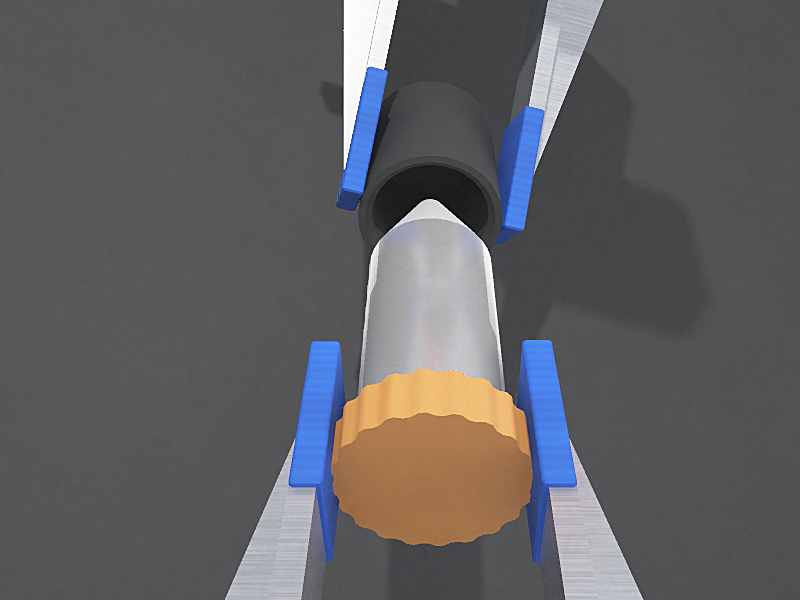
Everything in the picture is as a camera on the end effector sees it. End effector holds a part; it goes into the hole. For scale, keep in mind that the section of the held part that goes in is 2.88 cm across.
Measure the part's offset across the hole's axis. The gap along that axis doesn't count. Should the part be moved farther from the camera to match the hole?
Yes
